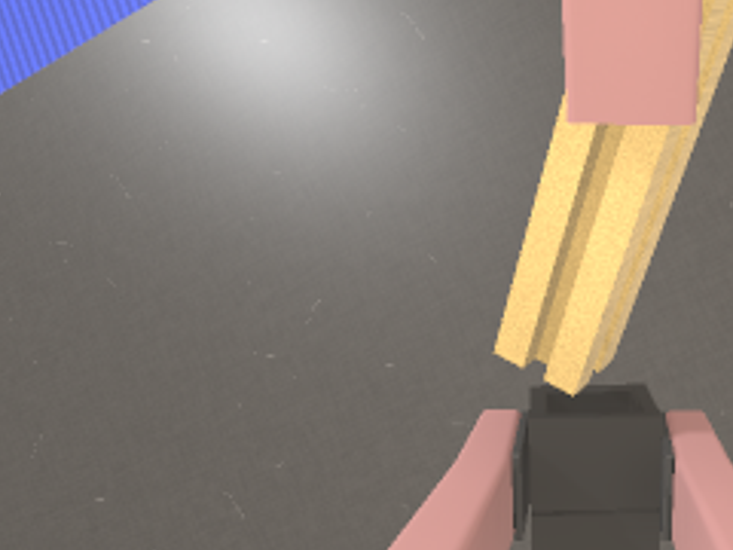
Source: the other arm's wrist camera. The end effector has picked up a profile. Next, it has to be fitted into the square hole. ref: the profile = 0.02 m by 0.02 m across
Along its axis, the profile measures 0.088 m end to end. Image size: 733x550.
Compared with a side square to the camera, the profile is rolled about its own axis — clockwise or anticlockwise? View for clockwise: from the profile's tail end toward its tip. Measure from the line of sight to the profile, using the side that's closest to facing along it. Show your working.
Across its tip, its midline runs from (517, 335) to (593, 377)
Square to the camera, that would run from (511, 341) to (597, 370)
So it's rolled about 19° clockwise
Answer: Clockwise
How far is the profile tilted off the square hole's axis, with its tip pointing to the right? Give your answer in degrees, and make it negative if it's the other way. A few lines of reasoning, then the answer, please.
Tip at (554, 356)
50 mm back along its center line: (626, 137)
If it were straight, that would be at (551, 116)
The difference has a component of 73.4 px to the right
At about 5.13 px/mm, that's 73.4 / 5.13 = 14.3 mm
Its tail end leans asin(14.3 / 50) = 17° that way, so its tip points to the left
Answer: -17
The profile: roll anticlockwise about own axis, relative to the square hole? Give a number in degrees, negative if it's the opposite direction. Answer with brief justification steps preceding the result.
Across its tip, its midline runs from (517, 335) to (593, 377)
Matched to the square hole, that would run from (510, 345) to (598, 366)
So it's rolled about 27° clockwise
Answer: -27
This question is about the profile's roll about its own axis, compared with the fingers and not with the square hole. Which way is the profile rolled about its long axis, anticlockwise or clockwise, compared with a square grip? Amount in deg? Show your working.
Across its tip, its midline runs from (517, 335) to (593, 377)
Square in the fingers, that would run from (511, 342) to (597, 370)
So it's rolled about 19° clockwise
Answer: Clockwise, 19°
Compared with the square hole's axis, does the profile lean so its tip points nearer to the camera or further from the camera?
Further
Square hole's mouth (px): (591, 400)
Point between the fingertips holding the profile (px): (641, 87)
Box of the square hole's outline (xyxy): [547, 388, 641, 413]
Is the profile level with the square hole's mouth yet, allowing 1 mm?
No
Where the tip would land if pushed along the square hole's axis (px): (555, 404)
